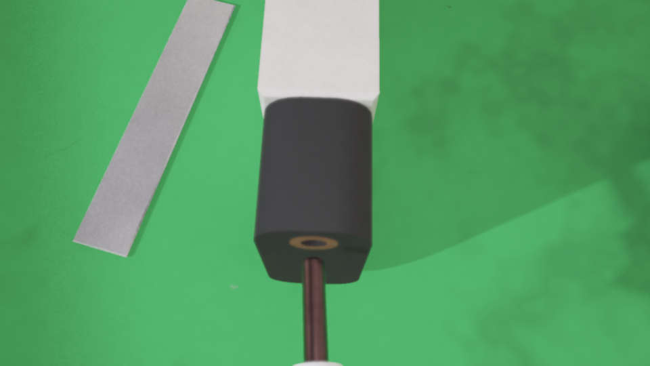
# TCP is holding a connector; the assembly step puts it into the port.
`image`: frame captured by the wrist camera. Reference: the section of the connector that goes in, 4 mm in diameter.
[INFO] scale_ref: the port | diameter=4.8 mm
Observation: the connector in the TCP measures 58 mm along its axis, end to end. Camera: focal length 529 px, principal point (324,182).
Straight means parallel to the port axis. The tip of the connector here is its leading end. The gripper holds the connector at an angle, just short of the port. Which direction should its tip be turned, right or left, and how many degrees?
Right, 4 degrees
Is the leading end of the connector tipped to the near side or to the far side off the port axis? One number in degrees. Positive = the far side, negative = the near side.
+8
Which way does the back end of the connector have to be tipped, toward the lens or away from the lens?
Away from the lens
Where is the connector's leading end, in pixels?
(313,260)
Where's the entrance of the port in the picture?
(313,243)
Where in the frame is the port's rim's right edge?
(327,243)
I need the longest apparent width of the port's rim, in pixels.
27 px
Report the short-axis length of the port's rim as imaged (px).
7 px
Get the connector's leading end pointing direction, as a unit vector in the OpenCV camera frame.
[-0.04, -0.87, 0.49]
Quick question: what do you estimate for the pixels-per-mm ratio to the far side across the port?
1.4
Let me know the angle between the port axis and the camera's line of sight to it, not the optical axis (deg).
75°
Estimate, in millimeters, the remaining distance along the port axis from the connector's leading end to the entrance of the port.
3 mm
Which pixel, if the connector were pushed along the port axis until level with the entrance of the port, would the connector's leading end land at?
(313,242)
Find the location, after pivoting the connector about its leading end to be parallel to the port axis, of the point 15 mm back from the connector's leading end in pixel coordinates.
(309,349)
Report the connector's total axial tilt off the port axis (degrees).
9°
